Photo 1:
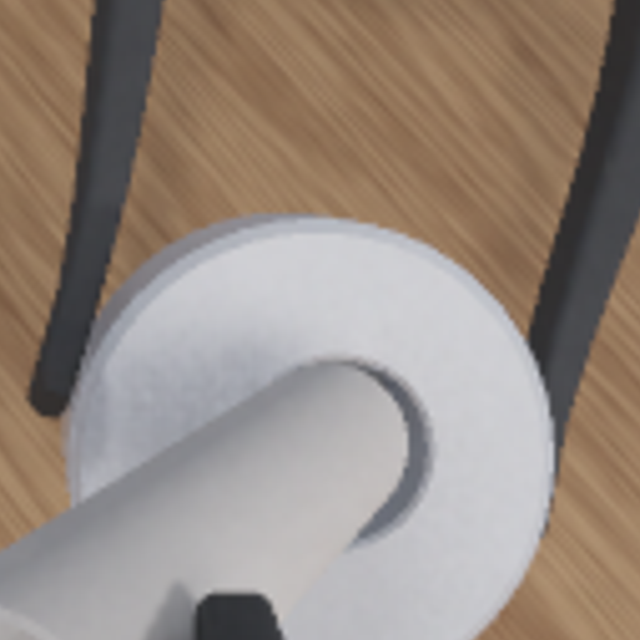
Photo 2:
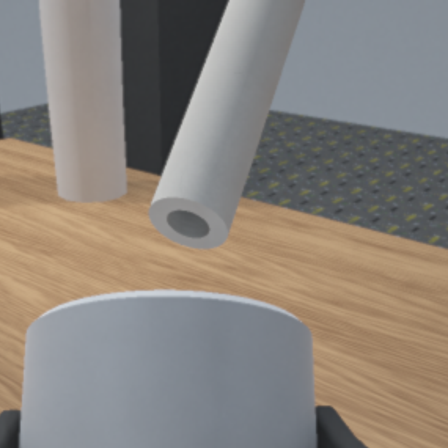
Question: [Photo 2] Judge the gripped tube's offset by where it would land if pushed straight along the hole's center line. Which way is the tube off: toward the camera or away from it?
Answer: Toward the camera, 2.6 mm.

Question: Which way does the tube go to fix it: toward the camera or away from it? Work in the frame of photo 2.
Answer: Away from the camera, 2.6 mm.

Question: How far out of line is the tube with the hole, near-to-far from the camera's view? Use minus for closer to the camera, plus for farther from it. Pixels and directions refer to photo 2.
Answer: -2.6 mm

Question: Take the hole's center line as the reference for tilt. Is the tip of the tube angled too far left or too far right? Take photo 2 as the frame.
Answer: Too far left

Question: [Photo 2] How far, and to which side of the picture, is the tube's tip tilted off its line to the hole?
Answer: 17° to the left

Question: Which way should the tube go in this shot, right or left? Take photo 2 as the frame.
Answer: It should go left.

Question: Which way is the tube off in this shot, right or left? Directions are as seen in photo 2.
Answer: It's off to the right.

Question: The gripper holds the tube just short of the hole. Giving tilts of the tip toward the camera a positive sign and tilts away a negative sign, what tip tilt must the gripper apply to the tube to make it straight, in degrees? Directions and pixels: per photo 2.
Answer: -7°
